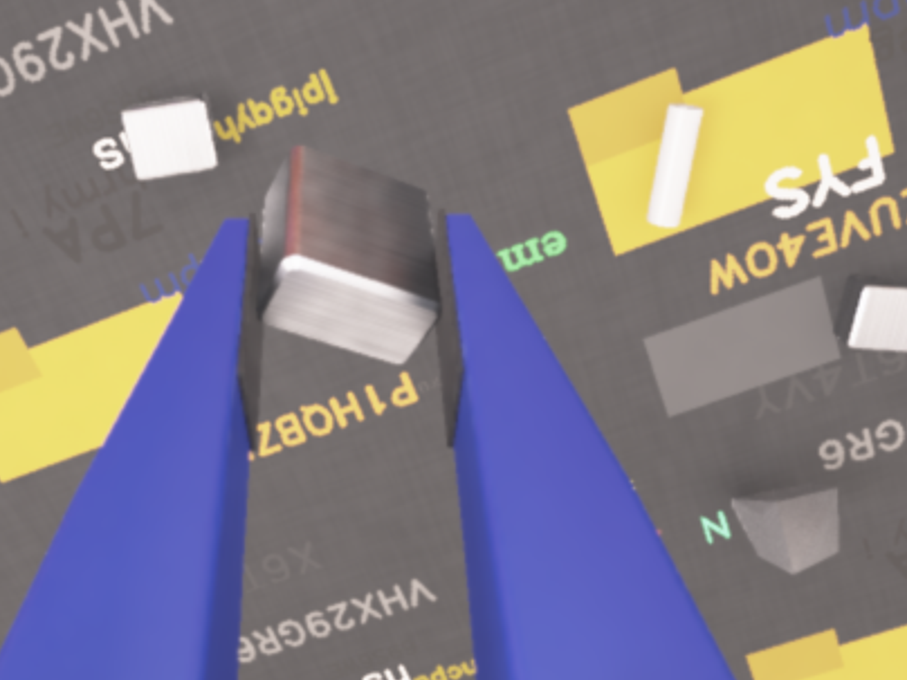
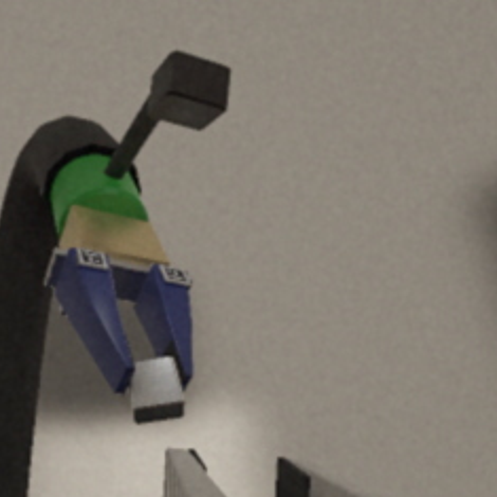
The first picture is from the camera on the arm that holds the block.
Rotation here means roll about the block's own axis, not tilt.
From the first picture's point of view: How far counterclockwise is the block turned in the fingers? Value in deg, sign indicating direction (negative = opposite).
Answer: -25
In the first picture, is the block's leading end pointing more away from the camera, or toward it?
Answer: away
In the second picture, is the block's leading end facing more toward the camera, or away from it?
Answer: toward
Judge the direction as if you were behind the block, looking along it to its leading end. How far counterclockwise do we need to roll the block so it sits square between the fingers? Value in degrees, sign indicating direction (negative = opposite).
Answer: 25
